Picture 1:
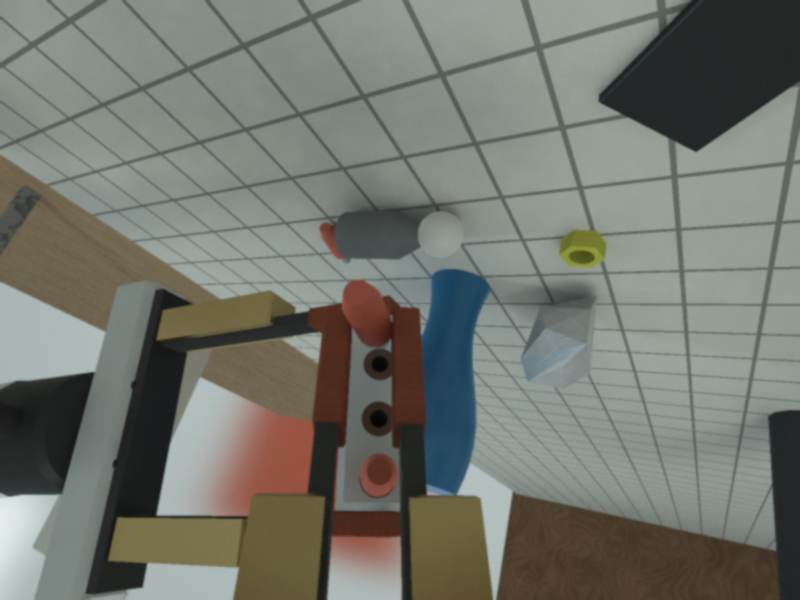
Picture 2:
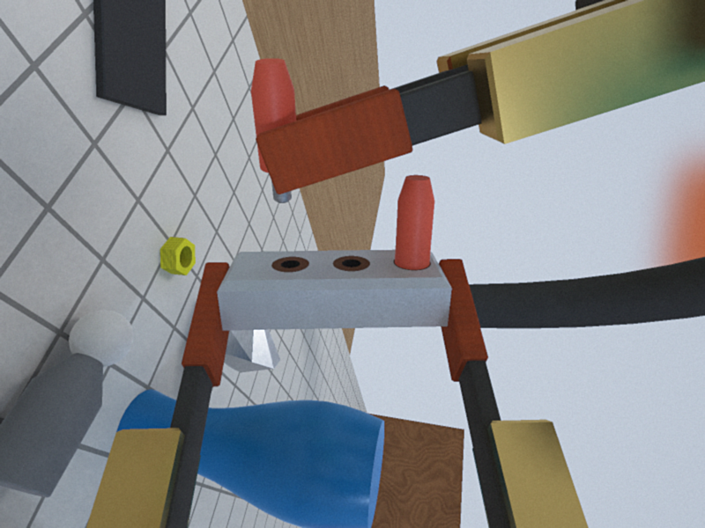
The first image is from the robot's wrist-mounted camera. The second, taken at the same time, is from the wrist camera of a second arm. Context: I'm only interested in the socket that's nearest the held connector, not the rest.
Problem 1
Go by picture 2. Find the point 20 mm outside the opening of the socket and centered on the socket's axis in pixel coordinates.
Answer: (286,204)
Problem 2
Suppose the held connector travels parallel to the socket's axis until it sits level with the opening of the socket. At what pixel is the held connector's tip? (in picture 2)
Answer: (286,264)
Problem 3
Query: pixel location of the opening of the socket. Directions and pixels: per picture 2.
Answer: (290,264)
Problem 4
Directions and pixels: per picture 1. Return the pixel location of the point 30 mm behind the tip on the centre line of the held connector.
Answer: (363,305)
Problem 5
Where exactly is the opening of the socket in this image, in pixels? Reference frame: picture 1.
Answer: (379,364)
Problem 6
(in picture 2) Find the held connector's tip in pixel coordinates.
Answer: (282,200)
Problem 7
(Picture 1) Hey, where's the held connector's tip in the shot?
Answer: (381,342)
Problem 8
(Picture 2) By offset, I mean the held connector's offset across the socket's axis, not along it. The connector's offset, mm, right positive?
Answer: -1 mm
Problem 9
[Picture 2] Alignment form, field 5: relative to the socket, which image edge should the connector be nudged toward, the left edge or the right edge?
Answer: Right edge
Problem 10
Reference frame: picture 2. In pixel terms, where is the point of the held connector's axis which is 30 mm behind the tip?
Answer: (273,97)
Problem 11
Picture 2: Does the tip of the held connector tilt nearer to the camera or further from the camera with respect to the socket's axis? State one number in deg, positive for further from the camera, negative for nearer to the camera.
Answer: +10.7
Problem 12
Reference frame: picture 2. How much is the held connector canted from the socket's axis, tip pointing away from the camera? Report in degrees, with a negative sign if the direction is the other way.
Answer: +10.7
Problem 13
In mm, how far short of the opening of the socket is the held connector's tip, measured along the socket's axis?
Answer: 21 mm
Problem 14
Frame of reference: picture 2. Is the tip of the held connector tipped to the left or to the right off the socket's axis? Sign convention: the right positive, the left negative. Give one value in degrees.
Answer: +1.3
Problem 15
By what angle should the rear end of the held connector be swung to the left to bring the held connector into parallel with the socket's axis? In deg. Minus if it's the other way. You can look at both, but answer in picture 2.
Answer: -1.3
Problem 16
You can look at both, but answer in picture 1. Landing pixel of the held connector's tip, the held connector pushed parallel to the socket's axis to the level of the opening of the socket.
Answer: (379,361)
